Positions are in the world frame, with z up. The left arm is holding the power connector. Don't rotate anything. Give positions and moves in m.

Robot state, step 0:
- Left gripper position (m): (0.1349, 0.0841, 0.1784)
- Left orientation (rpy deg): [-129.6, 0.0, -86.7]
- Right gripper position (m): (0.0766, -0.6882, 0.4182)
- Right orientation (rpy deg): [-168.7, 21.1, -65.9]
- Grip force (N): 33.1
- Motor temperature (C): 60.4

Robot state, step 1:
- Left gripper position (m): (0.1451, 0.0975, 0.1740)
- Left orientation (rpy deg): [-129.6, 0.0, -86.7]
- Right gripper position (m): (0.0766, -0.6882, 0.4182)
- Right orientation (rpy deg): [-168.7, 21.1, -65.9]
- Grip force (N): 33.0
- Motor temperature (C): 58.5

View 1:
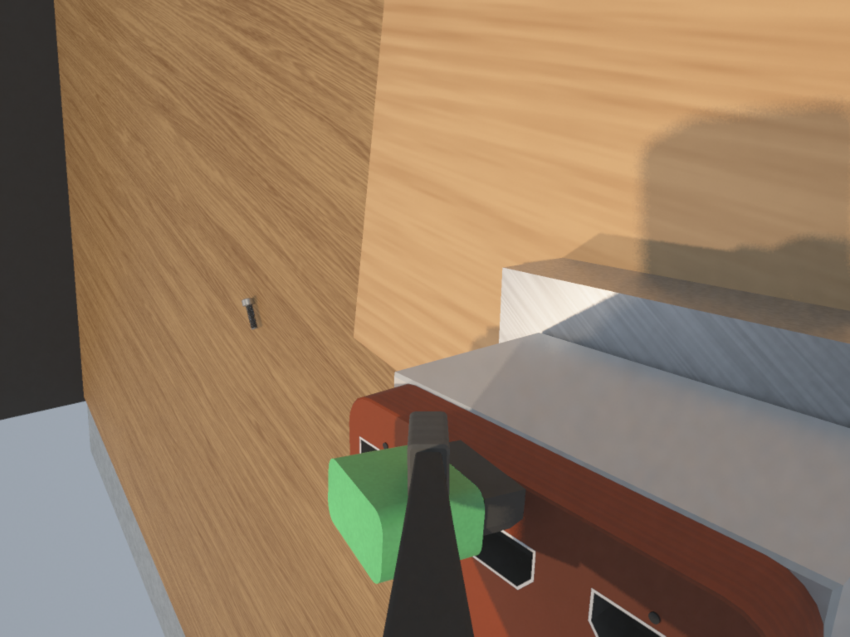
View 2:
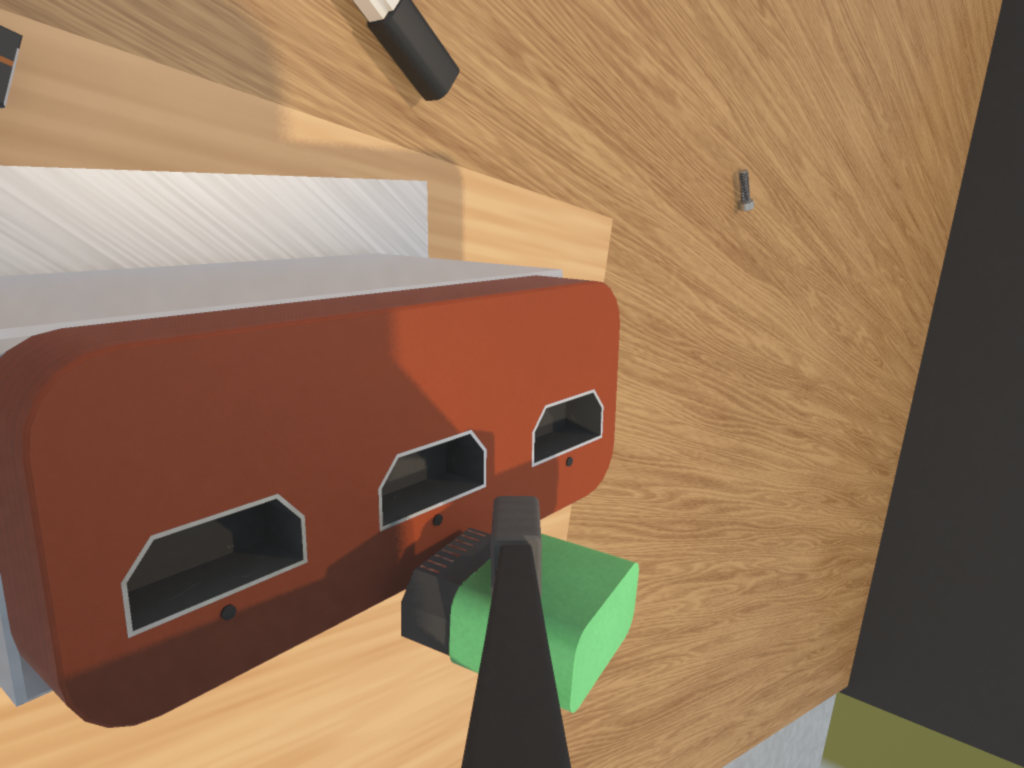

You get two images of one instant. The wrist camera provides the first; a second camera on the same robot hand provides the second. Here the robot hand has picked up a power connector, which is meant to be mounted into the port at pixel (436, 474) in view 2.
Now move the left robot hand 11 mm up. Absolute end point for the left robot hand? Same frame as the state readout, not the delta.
(0.1451, 0.0975, 0.1850)
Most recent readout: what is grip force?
33.0 N
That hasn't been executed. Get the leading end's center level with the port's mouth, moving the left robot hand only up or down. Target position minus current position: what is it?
(0.0000, 0.0000, -0.0027)
